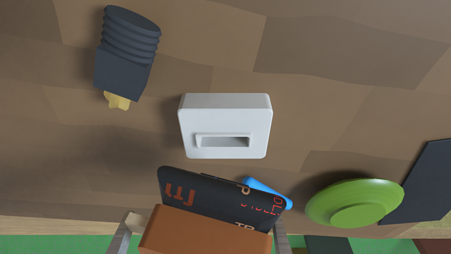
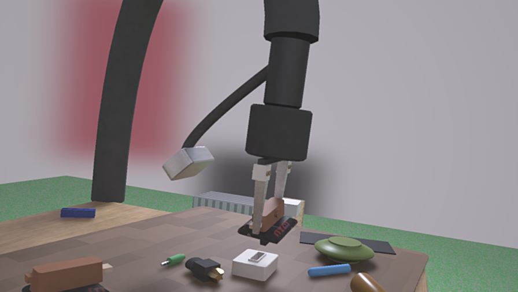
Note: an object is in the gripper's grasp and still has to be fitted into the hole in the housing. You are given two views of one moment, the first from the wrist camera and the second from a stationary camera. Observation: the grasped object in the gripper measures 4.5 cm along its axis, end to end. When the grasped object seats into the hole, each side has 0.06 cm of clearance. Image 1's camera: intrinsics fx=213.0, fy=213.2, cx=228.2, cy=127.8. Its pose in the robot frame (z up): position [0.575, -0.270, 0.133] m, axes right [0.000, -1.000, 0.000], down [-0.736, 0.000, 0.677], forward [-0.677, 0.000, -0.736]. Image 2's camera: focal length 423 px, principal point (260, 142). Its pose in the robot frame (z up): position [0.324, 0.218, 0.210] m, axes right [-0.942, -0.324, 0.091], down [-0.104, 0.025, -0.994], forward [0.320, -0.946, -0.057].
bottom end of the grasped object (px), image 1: (224, 182)
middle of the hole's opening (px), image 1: (223, 142)
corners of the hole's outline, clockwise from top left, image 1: (197, 137), (249, 137), (248, 147), (199, 147)
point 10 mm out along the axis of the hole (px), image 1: (223, 154)
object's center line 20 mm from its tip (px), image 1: (214, 215)
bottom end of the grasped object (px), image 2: (267, 240)
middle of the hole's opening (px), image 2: (257, 255)
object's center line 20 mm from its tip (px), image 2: (268, 225)
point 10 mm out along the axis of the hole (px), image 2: (258, 247)
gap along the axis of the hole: 21.2 mm
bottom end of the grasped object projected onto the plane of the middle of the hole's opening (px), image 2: (266, 257)
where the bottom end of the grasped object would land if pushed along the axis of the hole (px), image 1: (224, 154)
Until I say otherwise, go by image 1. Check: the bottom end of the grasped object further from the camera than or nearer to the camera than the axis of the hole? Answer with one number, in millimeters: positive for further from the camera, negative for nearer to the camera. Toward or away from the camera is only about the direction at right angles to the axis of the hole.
11.2
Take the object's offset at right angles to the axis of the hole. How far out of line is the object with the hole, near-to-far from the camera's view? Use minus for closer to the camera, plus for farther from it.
+11.2 mm
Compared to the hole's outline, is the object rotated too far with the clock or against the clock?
with
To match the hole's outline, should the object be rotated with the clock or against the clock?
against
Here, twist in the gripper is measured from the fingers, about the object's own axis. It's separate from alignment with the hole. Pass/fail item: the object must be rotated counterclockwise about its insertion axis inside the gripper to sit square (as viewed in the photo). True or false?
True
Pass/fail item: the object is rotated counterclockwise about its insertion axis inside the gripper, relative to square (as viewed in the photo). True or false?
False
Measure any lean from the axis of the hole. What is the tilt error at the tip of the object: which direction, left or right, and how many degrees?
Right, 13°
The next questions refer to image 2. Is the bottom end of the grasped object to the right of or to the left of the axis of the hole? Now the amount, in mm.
right, 10.8 mm
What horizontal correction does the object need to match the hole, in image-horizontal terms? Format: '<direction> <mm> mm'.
left 10.8 mm
